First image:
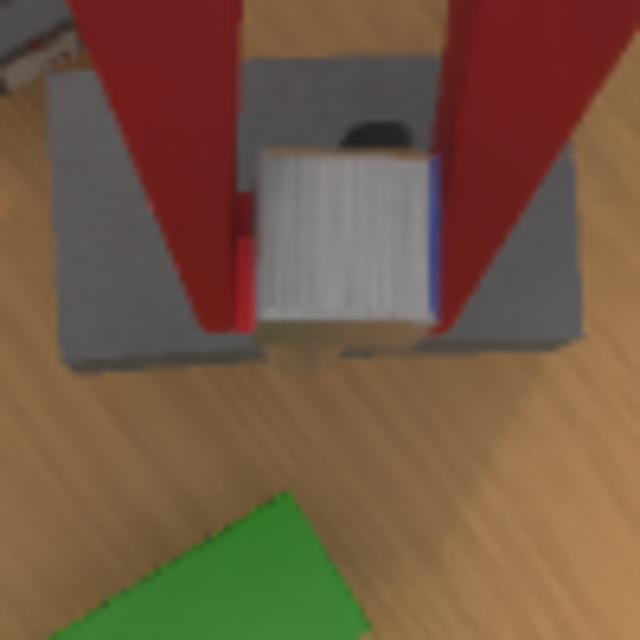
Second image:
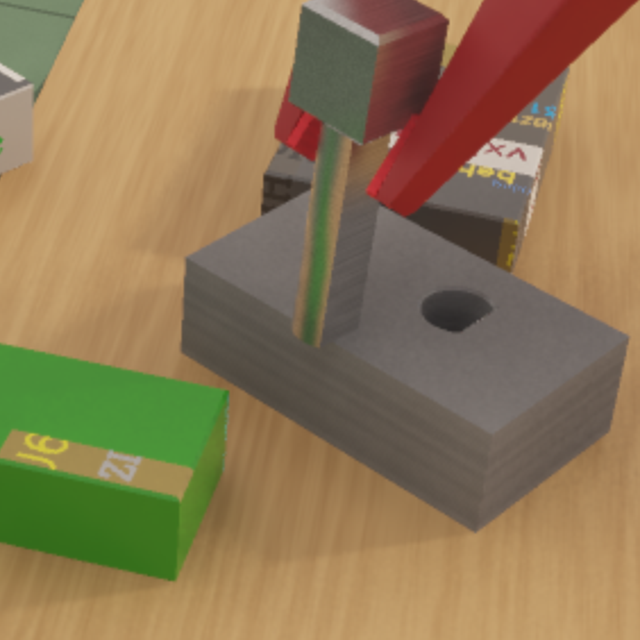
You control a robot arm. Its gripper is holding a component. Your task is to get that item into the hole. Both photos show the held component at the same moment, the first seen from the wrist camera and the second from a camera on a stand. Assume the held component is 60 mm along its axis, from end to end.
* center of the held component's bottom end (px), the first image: [304, 334]
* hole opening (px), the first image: [383, 166]
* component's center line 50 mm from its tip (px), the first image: [339, 253]
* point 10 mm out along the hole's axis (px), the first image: [392, 149]
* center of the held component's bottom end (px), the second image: [325, 329]
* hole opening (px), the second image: [458, 309]
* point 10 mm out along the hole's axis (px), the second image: [465, 260]
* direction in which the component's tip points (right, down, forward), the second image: [-0.11, 0.81, 0.57]
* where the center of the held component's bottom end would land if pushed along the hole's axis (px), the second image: [324, 331]
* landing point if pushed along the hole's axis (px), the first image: [304, 334]
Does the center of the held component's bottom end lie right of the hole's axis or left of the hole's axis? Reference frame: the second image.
left
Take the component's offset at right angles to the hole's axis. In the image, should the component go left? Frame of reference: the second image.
No
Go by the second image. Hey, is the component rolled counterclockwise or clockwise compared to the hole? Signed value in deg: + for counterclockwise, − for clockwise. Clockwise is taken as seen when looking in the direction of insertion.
-3
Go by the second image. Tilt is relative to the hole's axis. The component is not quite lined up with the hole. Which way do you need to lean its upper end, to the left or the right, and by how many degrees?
To the left, 3°
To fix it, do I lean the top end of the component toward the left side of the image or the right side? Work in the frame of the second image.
Left side
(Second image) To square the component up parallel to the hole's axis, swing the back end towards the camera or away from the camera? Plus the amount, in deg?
towards, 1°
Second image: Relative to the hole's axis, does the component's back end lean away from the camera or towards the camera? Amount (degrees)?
away, 1°
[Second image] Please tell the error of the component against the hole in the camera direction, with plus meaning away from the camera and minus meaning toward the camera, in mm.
-11.4 mm
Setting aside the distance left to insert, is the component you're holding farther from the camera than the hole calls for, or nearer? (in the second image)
Nearer
